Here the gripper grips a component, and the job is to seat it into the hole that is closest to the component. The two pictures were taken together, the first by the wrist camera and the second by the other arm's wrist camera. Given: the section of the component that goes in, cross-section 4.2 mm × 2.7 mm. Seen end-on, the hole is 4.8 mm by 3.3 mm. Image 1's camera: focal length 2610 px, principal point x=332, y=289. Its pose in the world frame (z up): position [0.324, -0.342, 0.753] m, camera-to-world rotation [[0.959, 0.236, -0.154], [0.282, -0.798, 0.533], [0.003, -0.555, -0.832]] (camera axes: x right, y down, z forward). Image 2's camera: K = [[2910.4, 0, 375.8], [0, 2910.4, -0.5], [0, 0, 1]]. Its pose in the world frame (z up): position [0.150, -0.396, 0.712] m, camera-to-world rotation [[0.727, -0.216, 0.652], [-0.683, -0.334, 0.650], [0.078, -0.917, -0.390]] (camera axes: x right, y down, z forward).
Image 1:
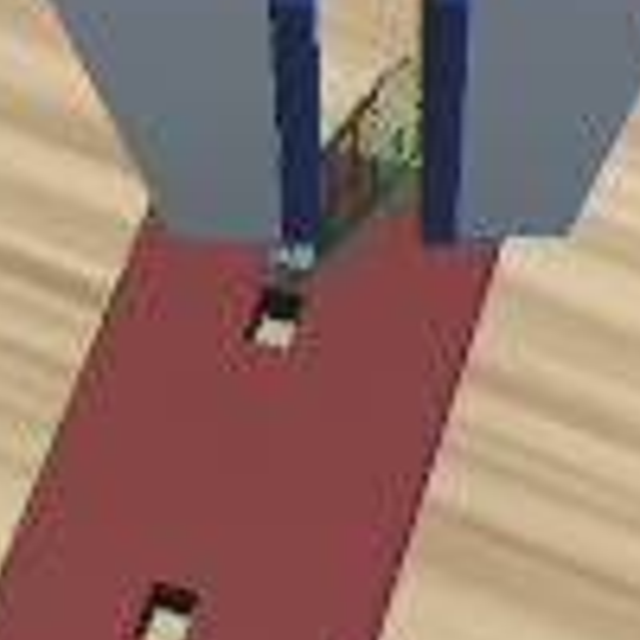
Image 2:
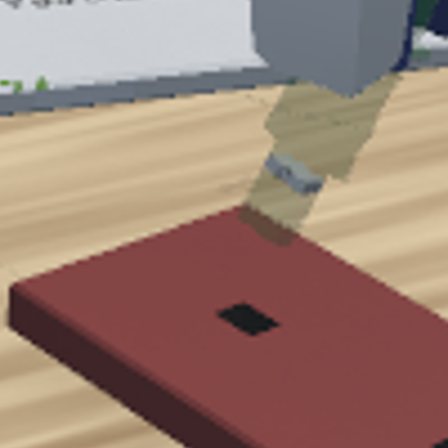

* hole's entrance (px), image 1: x=274, y=316
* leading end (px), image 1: x=272, y=261
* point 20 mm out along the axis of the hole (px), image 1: x=270, y=151
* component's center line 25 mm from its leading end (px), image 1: x=382, y=139
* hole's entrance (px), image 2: x=247, y=319
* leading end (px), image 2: x=264, y=230
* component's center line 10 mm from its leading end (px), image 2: x=319, y=124
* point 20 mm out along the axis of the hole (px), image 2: x=262, y=97
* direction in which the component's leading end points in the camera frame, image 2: [-0.44, 0.86, 0.24]
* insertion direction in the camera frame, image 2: [-0.08, 0.92, 0.39]
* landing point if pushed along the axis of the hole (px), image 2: x=257, y=323
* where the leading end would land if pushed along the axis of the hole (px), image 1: x=274, y=328
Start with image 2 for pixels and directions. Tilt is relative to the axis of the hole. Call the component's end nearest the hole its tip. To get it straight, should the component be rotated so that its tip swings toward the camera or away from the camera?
Away from the camera
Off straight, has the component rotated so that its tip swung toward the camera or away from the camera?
Toward the camera
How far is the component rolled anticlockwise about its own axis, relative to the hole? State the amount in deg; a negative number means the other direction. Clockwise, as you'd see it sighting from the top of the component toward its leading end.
9
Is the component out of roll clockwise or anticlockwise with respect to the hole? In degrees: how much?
anticlockwise, 9°
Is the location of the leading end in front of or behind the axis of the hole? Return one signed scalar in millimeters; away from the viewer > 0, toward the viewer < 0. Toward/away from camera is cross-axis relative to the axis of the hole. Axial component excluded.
-0.6
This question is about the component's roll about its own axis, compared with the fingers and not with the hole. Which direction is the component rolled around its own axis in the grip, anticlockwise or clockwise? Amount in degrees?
clockwise, 10°
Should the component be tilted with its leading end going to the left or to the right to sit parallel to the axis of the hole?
right
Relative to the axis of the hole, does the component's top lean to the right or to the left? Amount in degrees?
right, 22°
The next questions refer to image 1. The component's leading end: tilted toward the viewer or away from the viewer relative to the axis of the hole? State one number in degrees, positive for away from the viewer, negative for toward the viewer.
17
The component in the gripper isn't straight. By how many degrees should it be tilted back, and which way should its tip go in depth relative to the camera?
17°, tip toward the camera
